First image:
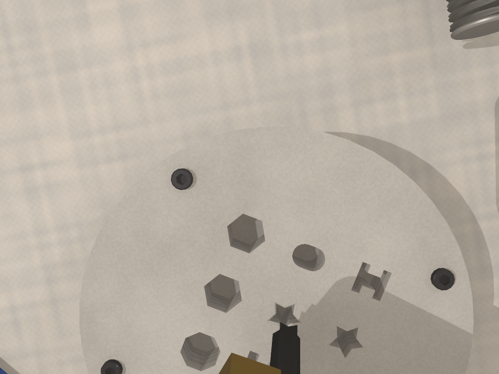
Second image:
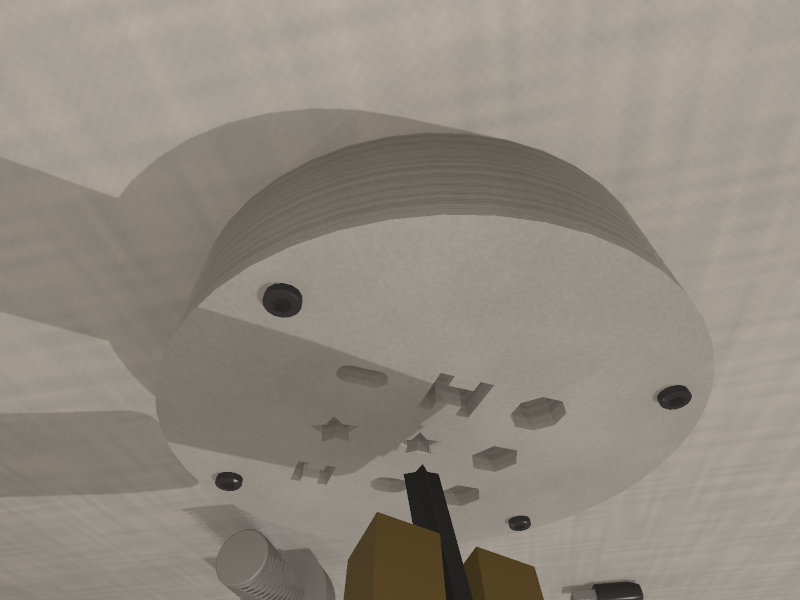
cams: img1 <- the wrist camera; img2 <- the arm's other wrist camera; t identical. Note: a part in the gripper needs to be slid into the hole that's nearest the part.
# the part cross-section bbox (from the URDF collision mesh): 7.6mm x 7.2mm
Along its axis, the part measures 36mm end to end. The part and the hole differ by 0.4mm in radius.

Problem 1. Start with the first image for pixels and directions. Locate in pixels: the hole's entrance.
[284, 317]
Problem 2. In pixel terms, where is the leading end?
[287, 331]
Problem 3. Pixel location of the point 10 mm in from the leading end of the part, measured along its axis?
[285, 360]
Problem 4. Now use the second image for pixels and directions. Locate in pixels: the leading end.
[420, 476]
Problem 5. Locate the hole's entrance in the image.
[418, 445]
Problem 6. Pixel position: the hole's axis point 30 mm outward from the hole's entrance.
[428, 593]
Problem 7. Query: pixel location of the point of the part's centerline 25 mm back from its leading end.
[444, 586]
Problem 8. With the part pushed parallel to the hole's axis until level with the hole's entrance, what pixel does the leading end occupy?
[417, 444]
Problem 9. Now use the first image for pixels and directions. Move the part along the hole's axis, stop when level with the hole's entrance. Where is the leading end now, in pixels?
[285, 319]
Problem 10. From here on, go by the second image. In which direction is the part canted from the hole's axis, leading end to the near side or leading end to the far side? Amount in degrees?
Far side, 17°
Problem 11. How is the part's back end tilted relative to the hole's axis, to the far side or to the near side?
Near side
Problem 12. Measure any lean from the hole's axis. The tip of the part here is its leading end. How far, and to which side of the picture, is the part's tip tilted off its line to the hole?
7° to the left
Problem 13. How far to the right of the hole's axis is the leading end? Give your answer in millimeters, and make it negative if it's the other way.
-0.1
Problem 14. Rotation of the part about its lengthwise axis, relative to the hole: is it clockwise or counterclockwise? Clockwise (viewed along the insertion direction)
Clockwise
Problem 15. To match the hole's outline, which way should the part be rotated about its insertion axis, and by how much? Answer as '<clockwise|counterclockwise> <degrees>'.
counterclockwise 5
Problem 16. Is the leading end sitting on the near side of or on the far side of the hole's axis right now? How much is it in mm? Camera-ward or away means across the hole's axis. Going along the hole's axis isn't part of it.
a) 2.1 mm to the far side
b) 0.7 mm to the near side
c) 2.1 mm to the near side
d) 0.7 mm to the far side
b
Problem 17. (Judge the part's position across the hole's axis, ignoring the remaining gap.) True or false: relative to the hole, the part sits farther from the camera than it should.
False
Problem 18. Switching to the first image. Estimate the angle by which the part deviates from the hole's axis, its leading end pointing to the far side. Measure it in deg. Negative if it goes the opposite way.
-17
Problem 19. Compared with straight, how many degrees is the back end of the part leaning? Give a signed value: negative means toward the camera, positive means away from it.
+17°
